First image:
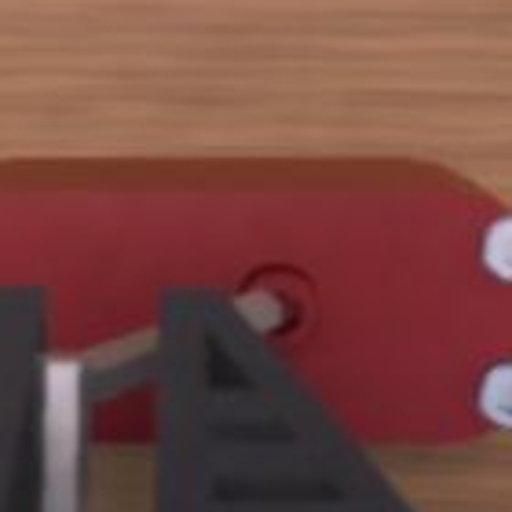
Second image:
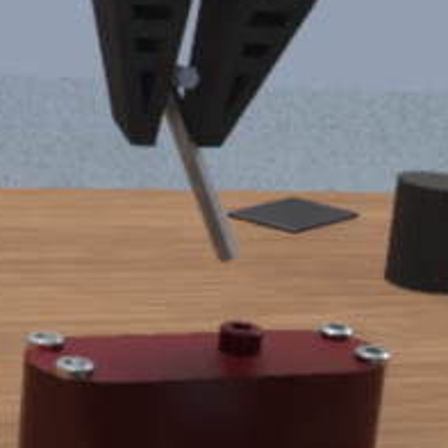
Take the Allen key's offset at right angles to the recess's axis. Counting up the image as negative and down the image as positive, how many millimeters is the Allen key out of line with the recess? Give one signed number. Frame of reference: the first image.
-3.3 mm
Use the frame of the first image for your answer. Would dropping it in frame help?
Yes
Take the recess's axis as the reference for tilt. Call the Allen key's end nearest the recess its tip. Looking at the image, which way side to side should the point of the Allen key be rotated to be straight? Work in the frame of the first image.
Left
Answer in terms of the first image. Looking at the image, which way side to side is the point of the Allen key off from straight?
Right
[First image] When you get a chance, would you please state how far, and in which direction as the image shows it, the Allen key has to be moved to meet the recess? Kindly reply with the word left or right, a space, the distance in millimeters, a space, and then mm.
right 2.5 mm
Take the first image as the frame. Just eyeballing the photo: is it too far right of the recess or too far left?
It's too far left.
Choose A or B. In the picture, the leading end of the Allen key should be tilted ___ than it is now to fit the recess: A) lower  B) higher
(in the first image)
B
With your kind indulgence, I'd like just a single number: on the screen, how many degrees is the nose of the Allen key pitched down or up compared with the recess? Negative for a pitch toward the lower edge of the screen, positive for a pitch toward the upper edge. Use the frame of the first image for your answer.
-5°
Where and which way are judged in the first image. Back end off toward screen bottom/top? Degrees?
Toward screen top, 5°
